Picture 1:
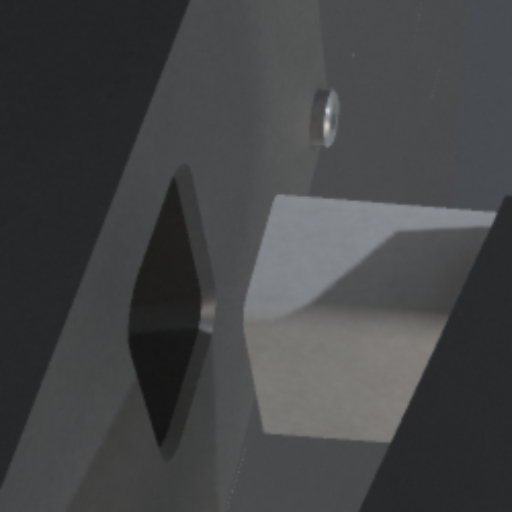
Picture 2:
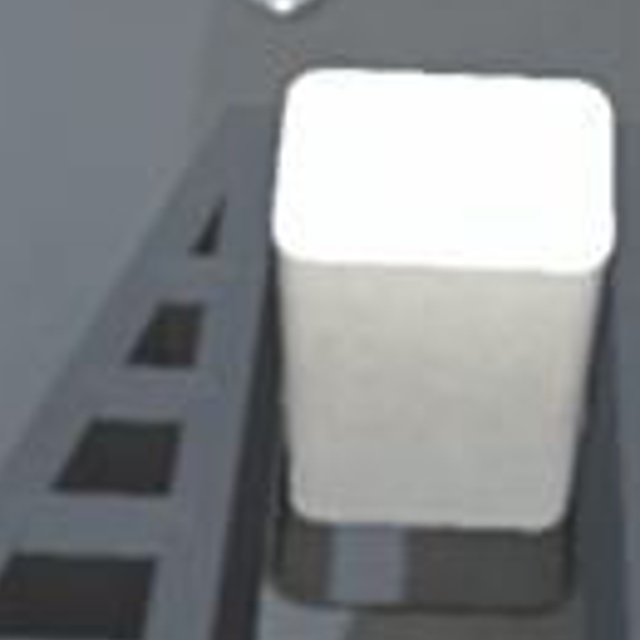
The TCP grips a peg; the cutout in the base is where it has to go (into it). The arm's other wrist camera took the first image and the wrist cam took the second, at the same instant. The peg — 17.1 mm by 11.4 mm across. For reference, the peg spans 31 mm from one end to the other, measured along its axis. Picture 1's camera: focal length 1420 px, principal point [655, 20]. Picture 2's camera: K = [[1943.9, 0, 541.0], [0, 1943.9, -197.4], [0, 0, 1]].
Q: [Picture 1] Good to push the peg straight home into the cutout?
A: Yes. It's lined up and straight, so guide it straight in.
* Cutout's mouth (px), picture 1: [176, 314]
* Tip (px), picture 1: [271, 315]
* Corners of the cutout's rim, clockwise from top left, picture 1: [183, 158], [216, 310], [170, 464], [127, 318]
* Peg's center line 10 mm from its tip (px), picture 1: [405, 326]
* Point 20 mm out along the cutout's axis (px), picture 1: [445, 335]
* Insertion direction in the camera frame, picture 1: [-1.00, -0.09, -0.04]
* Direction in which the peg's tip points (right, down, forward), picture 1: [-1.00, -0.09, -0.04]
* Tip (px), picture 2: [432, 437]
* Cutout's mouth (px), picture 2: [427, 494]
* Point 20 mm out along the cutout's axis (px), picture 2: [434, 343]
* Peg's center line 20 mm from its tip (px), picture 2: [440, 273]
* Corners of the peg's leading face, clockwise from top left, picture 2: [306, 350], [566, 361], [566, 529], [289, 519]
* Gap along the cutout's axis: 7 mm
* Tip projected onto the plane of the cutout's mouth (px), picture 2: [429, 485]
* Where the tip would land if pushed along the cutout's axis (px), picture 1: [179, 308]
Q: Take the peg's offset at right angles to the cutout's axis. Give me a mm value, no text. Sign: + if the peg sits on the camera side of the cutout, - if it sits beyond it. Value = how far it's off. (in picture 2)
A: -1
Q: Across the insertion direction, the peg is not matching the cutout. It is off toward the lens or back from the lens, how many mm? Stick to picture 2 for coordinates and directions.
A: Back from the lens, 1 mm.
